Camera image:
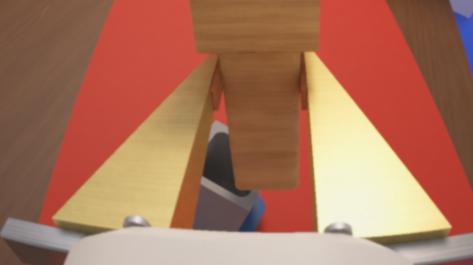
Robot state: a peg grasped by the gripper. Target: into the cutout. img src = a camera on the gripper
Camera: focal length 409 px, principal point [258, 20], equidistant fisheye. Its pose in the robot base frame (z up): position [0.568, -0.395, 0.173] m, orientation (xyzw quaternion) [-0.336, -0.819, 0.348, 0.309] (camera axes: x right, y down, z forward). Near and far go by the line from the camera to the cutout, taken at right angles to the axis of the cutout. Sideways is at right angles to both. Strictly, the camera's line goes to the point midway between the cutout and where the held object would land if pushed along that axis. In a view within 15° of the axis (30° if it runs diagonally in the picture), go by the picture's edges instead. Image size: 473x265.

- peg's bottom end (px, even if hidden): [267, 168]
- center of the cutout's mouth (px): [231, 163]
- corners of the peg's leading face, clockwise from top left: [241, 148], [296, 148], [297, 189], [236, 189]
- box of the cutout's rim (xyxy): [189, 128, 270, 200]
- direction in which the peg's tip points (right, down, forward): [0.05, 0.89, 0.45]
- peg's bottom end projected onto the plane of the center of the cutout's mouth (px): [257, 186]

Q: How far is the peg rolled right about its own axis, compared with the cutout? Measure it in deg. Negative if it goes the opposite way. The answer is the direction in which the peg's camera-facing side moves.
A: 20.3

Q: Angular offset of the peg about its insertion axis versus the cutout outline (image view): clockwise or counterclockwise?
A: counterclockwise

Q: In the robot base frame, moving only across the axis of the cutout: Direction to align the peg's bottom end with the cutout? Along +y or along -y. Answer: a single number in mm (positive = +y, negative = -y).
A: -16.7

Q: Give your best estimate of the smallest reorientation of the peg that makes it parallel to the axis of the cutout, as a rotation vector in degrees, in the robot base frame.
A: [-21, -4, 0]

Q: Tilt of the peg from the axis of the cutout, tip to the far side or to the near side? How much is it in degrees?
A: near side, 2.7 degrees

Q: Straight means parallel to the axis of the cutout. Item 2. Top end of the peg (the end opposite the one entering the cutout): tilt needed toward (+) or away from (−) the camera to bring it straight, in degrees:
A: 2.7°

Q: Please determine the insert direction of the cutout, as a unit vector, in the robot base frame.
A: [0.00, 0.00, -1.00]

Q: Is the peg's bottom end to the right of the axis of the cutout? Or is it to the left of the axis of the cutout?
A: right

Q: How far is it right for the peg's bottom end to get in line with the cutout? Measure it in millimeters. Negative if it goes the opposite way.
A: -15.7

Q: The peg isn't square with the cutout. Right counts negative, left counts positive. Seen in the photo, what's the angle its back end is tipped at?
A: 20.7°

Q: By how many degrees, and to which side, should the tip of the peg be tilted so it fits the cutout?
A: 20.7° to the left

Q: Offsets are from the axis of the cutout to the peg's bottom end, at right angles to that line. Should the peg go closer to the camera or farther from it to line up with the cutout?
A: Farther

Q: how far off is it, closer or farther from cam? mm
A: closer, 6.0 mm

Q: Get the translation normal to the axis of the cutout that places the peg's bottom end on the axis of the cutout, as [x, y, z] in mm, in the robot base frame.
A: [-1.1, -16.7, 0.0]
